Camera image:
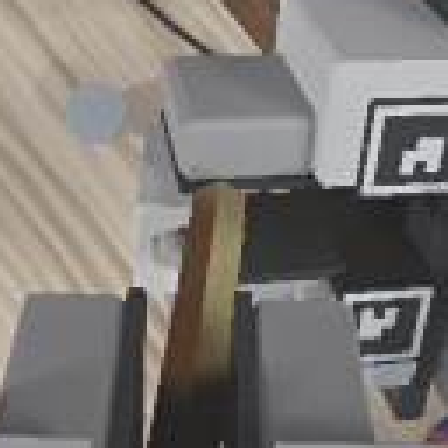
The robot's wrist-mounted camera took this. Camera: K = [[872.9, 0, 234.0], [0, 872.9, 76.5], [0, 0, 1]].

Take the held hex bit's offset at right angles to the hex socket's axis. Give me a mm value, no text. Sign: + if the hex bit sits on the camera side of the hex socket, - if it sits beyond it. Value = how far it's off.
9.4

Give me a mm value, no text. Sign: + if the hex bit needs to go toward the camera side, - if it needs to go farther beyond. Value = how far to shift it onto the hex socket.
-9.4

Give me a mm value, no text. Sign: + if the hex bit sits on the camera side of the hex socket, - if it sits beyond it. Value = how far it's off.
9.4

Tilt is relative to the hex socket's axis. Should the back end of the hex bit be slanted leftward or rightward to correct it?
It should be slanted rightward.

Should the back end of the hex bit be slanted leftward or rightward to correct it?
It should be slanted rightward.

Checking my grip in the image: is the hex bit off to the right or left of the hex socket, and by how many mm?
Right, 5.2 mm

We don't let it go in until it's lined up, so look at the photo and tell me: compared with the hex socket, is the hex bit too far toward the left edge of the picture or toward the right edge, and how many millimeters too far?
Toward the right edge, 5.2 mm
